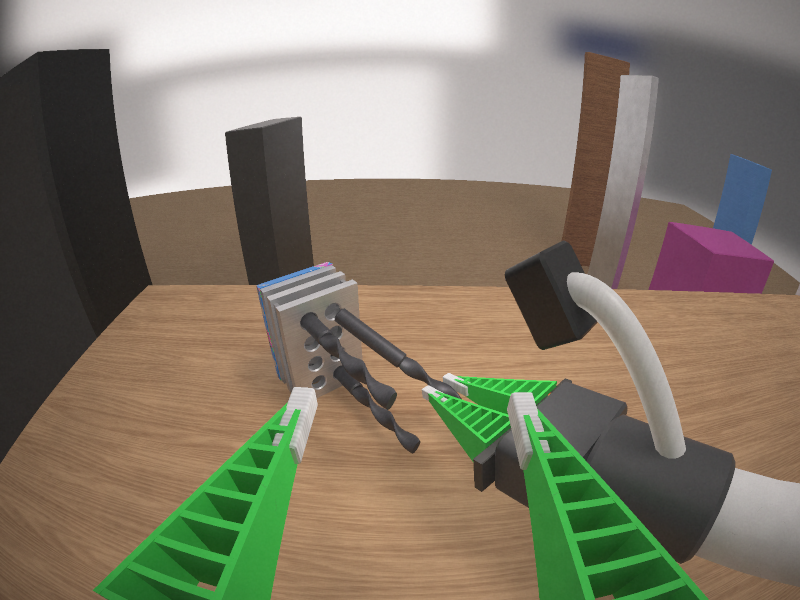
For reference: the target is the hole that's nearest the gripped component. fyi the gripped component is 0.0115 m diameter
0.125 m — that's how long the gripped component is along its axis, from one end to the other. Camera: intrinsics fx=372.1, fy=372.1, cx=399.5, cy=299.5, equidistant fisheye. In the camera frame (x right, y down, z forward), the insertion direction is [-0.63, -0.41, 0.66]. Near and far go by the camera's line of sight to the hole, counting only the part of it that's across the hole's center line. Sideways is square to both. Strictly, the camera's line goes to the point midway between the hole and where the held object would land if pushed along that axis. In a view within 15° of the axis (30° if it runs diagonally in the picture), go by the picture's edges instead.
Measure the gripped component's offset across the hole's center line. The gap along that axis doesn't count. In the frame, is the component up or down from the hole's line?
It's up from the line in the frame.
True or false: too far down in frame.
False
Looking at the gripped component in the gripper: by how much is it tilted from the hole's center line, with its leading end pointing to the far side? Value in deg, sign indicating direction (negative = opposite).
-33
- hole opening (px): (333, 311)
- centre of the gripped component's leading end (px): (338, 313)
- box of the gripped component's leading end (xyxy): [334, 308, 342, 319]
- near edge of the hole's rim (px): (328, 307)
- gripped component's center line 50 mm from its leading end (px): (395, 356)
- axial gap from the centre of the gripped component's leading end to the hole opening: 5 mm
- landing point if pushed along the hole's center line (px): (334, 310)
